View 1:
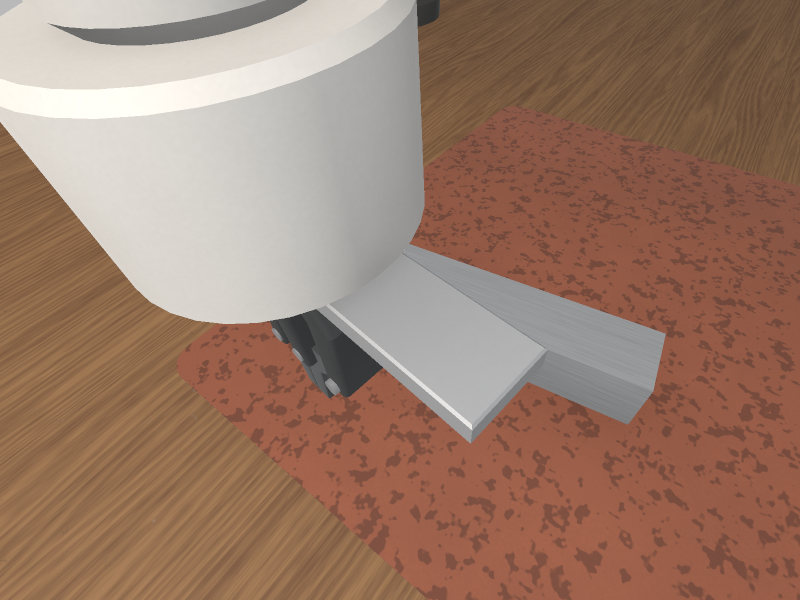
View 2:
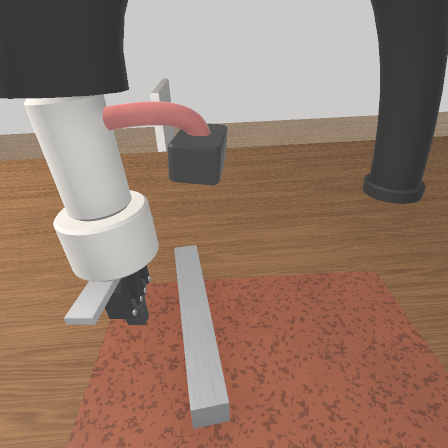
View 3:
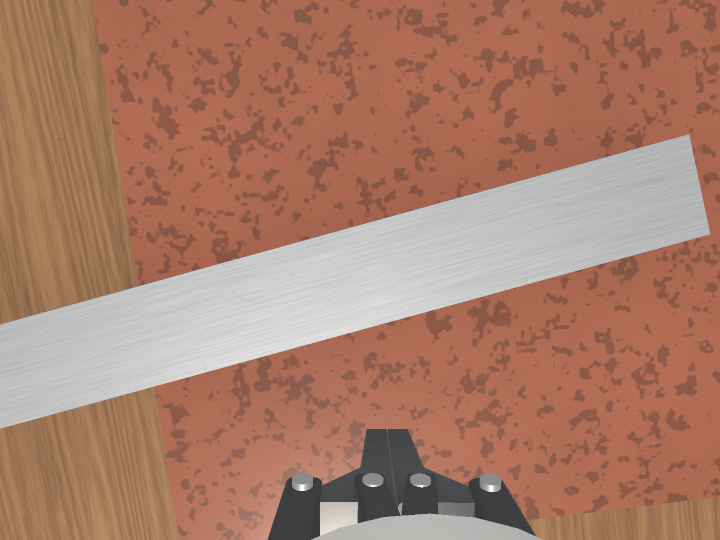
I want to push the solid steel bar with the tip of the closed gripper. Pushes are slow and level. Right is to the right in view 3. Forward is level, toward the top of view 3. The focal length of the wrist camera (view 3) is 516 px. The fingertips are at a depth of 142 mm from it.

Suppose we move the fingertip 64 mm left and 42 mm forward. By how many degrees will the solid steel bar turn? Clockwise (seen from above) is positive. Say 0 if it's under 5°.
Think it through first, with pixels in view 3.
The push goes from [386, 456] to [145, 305].
In view 3, it goes mostly left.
The center of mass is at [337, 279].
The push's line passes below the center of mass.
Pushing left, below the center of mass, turns it clockwise.
Answer: 15

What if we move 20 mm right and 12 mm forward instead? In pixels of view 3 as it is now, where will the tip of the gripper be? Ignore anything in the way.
[459, 413]
